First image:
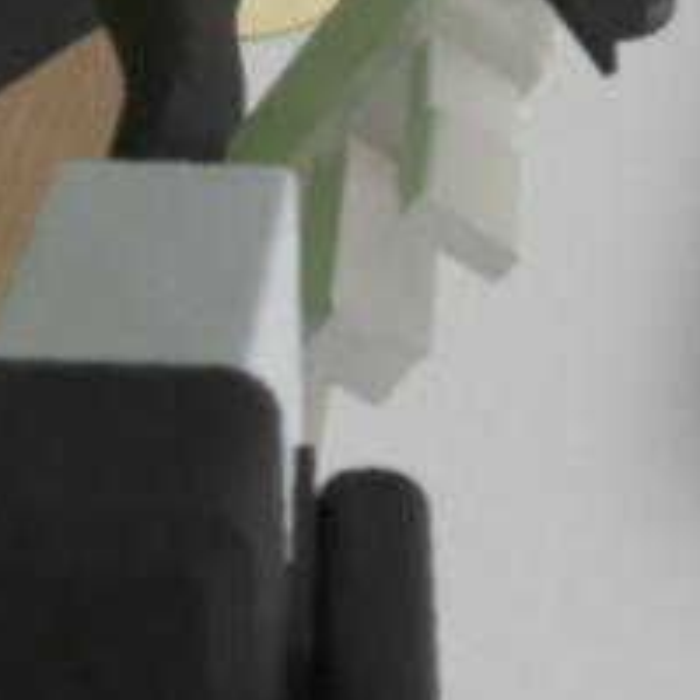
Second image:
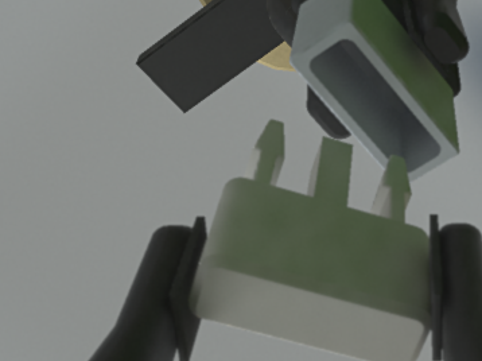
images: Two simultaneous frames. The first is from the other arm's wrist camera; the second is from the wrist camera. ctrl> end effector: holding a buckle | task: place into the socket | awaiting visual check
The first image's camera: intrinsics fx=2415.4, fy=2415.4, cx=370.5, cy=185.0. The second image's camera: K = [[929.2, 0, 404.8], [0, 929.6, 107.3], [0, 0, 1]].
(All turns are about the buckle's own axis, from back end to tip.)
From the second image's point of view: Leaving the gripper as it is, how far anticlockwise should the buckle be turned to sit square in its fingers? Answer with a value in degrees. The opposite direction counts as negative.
19
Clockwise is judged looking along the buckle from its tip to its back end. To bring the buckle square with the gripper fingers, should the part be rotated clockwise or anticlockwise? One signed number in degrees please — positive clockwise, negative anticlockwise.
19
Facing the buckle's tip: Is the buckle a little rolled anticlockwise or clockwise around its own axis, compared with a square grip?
Anticlockwise
